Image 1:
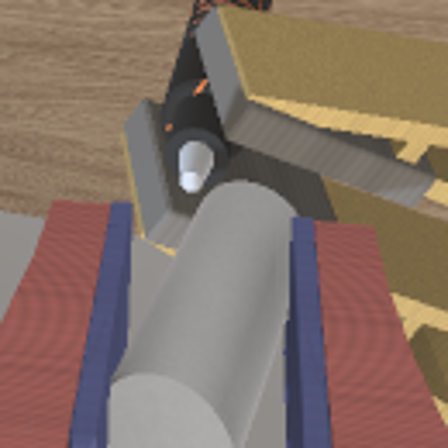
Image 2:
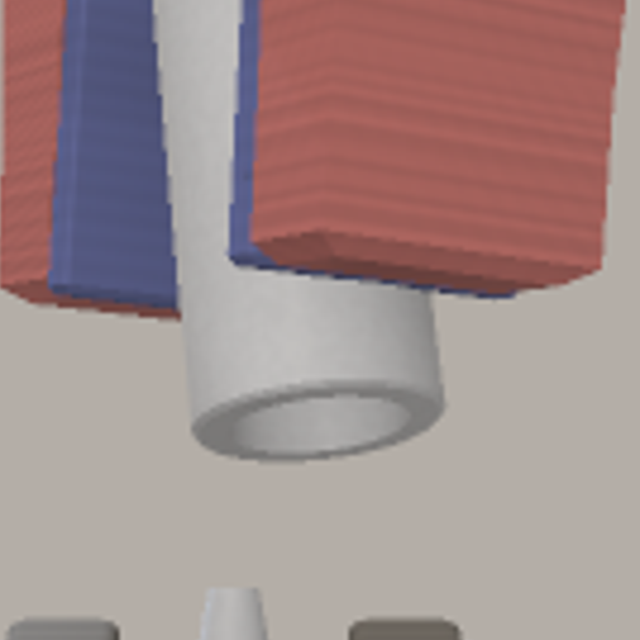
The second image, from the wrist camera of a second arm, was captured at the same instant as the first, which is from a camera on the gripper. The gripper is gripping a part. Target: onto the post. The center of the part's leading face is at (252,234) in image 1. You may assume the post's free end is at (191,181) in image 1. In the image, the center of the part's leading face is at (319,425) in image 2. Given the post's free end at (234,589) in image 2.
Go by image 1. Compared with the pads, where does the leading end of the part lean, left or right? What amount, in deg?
16° right
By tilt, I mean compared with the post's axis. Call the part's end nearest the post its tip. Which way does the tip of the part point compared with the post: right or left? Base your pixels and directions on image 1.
Right
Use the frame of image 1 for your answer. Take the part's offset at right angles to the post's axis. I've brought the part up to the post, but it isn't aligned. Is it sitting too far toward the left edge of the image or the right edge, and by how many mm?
The right edge, 8.5 mm
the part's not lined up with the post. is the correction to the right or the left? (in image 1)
to the left
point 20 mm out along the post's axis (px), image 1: (163,296)
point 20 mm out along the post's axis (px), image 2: (234,240)
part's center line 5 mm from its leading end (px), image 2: (309,338)
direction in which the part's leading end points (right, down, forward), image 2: [0.09, 0.91, -0.40]
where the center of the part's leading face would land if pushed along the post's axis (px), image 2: (320,577)
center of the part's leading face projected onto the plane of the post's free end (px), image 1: (258,190)
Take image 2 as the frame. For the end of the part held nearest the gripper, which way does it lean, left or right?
left
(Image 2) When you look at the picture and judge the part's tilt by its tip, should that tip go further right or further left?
The tip should go further left.
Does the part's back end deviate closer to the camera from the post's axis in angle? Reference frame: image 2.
no
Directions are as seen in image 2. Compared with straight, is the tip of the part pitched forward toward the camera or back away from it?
The tip is pitched forward toward the camera.
